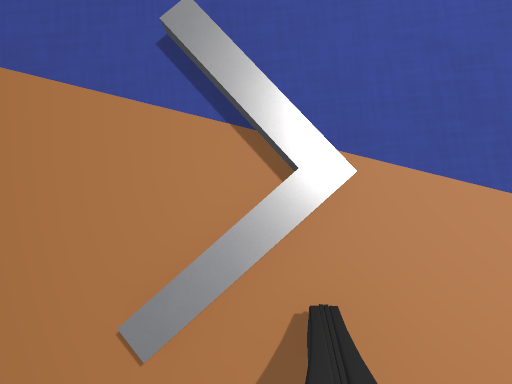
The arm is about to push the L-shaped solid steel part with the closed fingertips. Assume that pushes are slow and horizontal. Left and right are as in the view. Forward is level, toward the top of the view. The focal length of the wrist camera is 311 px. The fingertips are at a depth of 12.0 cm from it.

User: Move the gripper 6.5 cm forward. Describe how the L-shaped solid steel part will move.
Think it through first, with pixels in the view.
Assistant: The push goes from (321, 320) to (316, 155).
In the view, it goes mostly up.
The center of mass is at (241, 171).
The push's line passes right of the center of mass.
Pushing up, right of the center of mass, turns it counterclockwise.
Answer: It slides, and turns counterclockwise by about 15° (seen from above).
